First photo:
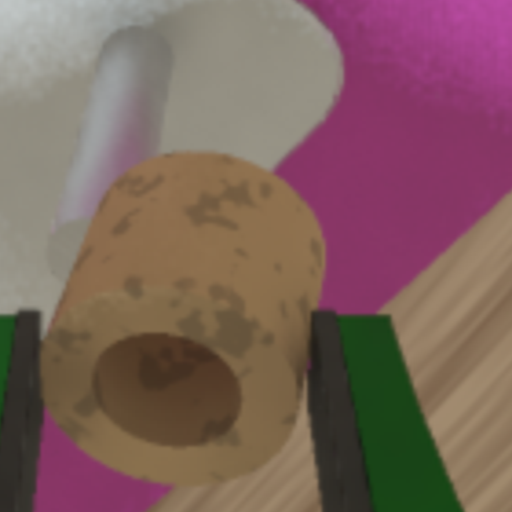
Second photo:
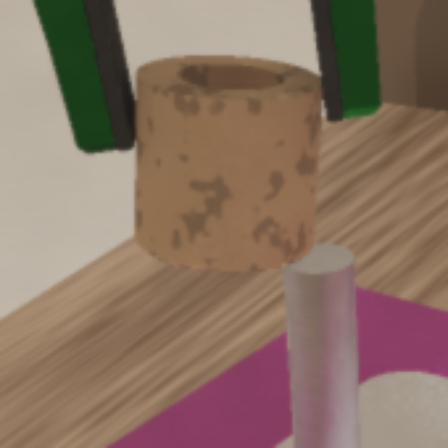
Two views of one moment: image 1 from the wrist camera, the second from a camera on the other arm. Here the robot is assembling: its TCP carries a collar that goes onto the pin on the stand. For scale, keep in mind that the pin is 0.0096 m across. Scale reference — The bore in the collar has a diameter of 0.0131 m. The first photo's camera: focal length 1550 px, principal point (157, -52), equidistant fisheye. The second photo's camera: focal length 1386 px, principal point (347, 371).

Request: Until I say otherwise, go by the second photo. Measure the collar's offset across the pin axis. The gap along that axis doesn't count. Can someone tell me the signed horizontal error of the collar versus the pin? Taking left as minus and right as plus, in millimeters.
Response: -12.0 mm
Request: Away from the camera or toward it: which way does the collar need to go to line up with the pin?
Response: away
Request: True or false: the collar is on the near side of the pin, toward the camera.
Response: True
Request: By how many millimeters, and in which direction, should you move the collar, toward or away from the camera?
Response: 5.4 mm away from the camera
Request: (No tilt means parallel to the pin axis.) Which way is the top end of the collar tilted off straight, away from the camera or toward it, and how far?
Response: Away from the camera, 4 degrees
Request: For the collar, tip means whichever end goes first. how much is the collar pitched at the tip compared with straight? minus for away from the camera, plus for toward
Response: +4°
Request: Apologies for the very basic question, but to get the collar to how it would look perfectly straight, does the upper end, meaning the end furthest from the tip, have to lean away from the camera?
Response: No
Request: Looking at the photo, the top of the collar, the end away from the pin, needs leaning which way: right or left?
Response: left
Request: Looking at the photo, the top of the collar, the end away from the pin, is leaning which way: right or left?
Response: right
